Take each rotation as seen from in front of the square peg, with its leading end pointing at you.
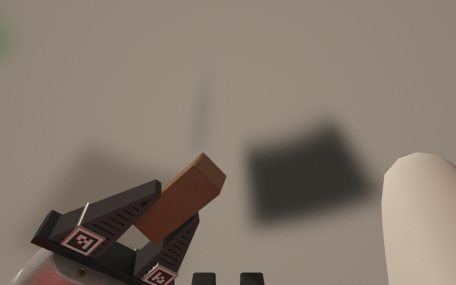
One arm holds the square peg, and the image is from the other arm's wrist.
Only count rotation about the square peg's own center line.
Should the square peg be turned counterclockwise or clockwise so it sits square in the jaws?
Counterclockwise
